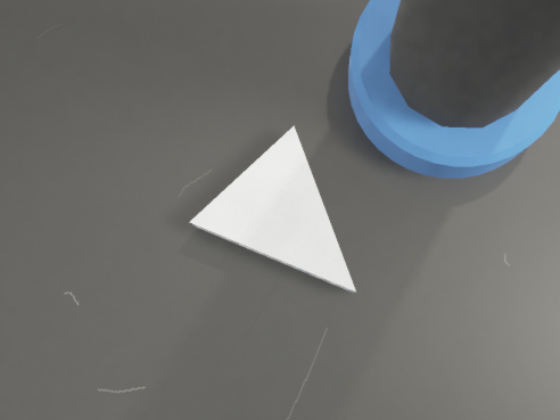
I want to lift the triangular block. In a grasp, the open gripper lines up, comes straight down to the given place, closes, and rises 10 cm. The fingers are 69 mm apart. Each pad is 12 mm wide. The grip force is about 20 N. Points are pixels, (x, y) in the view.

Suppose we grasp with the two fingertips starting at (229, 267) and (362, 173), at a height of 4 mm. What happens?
It's held firmly, and lifts cleanly.
